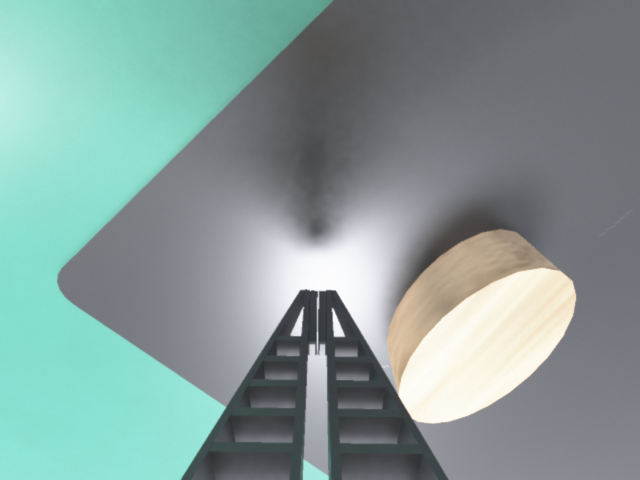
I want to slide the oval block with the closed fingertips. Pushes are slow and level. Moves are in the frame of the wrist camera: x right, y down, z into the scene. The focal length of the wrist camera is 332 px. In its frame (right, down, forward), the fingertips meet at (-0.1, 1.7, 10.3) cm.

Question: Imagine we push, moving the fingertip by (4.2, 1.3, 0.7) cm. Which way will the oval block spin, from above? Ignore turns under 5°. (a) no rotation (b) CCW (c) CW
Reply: a
